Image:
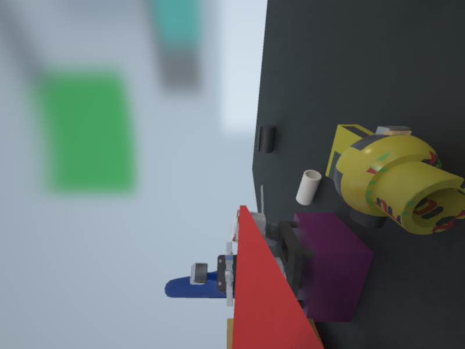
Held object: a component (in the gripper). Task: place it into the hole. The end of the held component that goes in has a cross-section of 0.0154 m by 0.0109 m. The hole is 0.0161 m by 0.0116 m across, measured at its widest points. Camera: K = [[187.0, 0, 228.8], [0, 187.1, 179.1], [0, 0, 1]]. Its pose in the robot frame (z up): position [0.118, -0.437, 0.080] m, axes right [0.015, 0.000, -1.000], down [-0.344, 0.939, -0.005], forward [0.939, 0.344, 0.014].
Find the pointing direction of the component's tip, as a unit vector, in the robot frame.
[-0.01, 0.29, -0.96]
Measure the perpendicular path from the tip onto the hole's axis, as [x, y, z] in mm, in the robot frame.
[-15.0, 0.7, 0.0]
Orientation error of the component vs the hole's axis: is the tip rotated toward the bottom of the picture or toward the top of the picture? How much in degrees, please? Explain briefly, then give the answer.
Tip at (275, 235)
30 mm back along its center line: (238, 225)
If it were straight, that would be at (236, 235)
The difference has a component of 9.4 px toward the top of the picture
At about 1.34 px/mm, that's 9.4 / 1.34 = 7.0 mm
Its tail end leans asin(7.0 / 30) = 13° that way, so its tip points toward the bottom of the picture
Final answer: Down, 13 deg
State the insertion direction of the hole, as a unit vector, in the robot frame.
[0.00, 0.00, -1.00]
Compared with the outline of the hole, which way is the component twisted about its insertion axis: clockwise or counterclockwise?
It's twisted clockwise.
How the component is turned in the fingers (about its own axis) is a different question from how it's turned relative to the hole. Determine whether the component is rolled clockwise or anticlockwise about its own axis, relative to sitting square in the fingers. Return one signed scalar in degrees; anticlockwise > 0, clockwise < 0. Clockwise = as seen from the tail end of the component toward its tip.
-20
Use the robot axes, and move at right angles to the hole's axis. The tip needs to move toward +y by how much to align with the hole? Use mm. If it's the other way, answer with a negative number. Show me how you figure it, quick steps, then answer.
Move toward the bottom of the picture ≈ 9.8 mm, along [-0.62, 0.78, 0.00]
Move further from the camera ≈ -11.3 mm, along [0.78, 0.62, 0.00]
y: 9.8 × 0.78 + -11.3 × 0.62 = 0.6 mm
Final answer: 0.6
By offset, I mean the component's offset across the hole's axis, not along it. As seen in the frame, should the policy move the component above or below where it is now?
Below
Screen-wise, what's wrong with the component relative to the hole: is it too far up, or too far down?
It's too far up on the screen.
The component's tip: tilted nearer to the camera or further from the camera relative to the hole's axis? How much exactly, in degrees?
Further, 10 deg
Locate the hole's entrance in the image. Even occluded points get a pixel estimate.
(285, 249)
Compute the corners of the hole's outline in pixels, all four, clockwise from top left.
(282, 235), (289, 251), (287, 265), (281, 248)
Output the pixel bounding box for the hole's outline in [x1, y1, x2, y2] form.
[281, 235, 289, 265]
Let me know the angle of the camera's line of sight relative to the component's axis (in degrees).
68 deg
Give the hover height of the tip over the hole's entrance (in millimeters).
3.4 mm
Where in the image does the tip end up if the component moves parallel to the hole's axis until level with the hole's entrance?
(280, 235)
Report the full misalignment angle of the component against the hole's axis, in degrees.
17 deg
